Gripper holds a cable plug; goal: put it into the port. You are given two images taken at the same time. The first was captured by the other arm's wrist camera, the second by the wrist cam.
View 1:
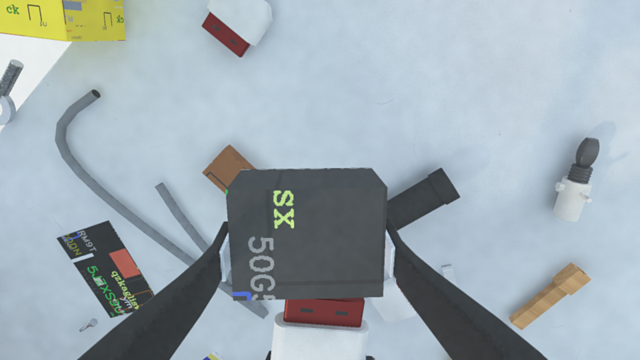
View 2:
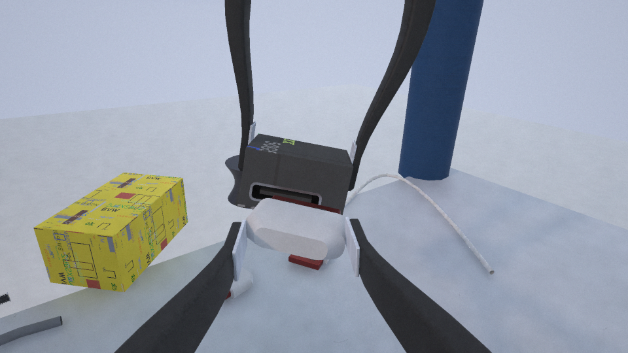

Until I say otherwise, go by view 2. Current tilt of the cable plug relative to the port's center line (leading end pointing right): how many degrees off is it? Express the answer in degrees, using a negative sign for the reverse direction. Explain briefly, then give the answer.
Leading end at (305, 208)
30 mm back along its center line: (293, 237)
If it were straight, that would be at (303, 239)
The difference has a component of 10.3 px left
At about 2.88 px/mm, that's 10.3 / 2.88 = 3.6 mm
Its back end leans asin(3.6 / 30) = 7° that way, so its leading end points right
So: 7
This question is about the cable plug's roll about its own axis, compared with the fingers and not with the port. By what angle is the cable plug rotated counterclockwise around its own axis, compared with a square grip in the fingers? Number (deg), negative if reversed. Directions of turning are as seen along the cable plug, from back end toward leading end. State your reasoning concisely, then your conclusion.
Across its leading end, its midline runs from (272, 200) to (339, 215)
Square in the fingers, that would run from (271, 207) to (340, 209)
So it's rolled about 11° clockwise
So: -11
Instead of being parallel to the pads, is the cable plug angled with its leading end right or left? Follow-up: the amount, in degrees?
10° right
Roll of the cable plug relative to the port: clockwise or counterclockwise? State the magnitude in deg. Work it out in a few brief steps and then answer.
Across its leading end, its midline runs from (272, 200) to (339, 215)
Matched to the port, that would run from (272, 200) to (339, 215)
So it's rolled about 0°
So: 0°
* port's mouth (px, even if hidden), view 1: (299, 270)
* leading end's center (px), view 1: (325, 295)
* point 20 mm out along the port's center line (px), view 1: (300, 318)
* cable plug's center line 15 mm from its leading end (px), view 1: (320, 329)
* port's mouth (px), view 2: (285, 196)
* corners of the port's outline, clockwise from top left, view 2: (253, 184), (320, 196), (317, 209), (251, 197)
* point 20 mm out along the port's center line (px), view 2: (281, 213)
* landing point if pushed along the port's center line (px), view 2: (306, 200)
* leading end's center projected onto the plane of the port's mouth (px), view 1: (325, 270)
